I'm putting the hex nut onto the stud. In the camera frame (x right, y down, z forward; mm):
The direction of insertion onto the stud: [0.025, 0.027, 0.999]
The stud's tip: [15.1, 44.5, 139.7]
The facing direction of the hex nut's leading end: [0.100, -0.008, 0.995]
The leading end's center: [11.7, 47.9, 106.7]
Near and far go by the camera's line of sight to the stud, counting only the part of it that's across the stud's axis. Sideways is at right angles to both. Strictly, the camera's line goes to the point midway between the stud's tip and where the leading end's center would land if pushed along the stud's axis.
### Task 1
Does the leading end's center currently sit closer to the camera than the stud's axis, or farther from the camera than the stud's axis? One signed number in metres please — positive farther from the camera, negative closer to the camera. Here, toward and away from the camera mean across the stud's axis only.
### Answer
0.0036
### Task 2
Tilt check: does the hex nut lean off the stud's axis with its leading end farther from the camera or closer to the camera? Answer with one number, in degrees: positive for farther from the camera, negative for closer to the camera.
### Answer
-1
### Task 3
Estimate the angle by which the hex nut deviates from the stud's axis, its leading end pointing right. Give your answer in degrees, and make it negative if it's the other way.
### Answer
5
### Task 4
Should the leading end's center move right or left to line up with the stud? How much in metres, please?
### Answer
0.0035 m right
